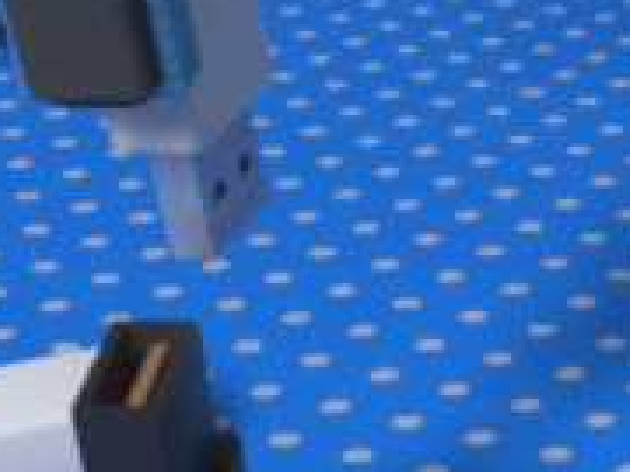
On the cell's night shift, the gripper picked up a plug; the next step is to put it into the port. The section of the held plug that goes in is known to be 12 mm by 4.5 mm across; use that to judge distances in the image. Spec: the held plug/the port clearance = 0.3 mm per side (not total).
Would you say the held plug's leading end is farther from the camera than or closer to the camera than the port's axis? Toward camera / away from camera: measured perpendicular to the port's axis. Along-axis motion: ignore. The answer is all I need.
Farther
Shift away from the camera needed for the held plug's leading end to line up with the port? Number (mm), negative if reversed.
-20.3
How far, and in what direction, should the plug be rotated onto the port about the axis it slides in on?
13 degrees counterclockwise
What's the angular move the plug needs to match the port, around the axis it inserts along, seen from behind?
13 degrees counterclockwise
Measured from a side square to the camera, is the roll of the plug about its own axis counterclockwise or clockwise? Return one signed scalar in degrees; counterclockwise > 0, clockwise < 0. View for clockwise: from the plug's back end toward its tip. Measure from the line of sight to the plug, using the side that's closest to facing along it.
-31
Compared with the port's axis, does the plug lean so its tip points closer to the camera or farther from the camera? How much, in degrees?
2° closer
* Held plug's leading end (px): [222, 230]
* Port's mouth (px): [136, 365]
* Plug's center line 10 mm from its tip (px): [200, 133]
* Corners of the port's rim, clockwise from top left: [124, 328], [182, 328], [148, 405], [88, 404]
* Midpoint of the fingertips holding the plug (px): [153, 18]
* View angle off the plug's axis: 64°
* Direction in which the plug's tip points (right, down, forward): [0.06, 0.81, 0.58]
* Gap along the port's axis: 1.2 mm
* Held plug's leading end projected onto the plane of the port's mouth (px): [224, 241]
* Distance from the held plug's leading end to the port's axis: 22.4 mm
